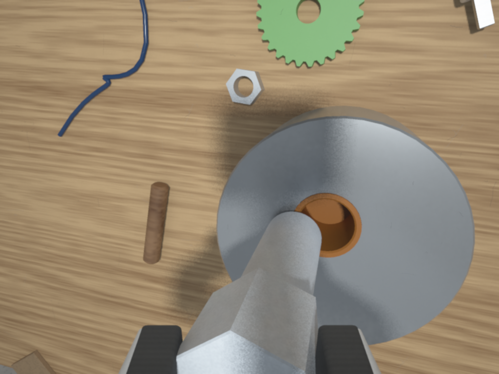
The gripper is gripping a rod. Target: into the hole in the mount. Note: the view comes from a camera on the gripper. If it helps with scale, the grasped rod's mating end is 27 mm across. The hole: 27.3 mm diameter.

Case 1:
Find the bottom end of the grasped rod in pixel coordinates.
[293, 237]
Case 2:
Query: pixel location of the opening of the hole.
[325, 226]
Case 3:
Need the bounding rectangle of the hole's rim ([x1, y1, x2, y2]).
[297, 199, 354, 251]
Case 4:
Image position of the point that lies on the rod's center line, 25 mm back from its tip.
[285, 262]
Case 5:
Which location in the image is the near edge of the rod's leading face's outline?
[299, 212]
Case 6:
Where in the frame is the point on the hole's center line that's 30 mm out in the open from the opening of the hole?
[321, 255]
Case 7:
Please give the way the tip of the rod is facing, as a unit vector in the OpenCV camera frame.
[0.25, -0.29, 0.92]
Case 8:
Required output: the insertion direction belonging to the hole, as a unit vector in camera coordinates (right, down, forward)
[0.25, -0.29, 0.92]
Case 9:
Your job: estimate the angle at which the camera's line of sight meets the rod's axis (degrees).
26
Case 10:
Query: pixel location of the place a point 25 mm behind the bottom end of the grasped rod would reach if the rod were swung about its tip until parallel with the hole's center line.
[285, 262]
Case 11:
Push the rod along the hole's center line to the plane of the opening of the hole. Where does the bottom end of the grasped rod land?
[294, 234]
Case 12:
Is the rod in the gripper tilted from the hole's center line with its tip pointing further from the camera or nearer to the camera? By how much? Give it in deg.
0°
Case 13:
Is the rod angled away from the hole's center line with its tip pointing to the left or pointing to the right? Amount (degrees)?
0°
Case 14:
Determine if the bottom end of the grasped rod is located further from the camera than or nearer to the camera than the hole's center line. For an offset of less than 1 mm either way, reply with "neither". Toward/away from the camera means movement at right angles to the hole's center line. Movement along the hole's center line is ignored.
Further
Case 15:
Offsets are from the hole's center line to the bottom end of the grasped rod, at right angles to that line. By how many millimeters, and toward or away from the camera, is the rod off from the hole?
8.1 mm away from the camera.
